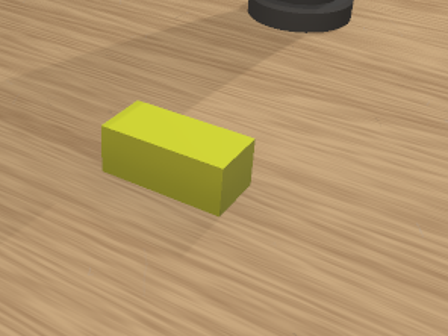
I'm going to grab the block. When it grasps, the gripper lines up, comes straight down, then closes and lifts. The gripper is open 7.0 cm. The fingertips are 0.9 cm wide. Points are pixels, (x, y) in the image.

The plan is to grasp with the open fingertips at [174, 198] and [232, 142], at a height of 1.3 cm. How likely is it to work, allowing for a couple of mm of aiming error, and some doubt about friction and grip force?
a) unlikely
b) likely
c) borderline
b
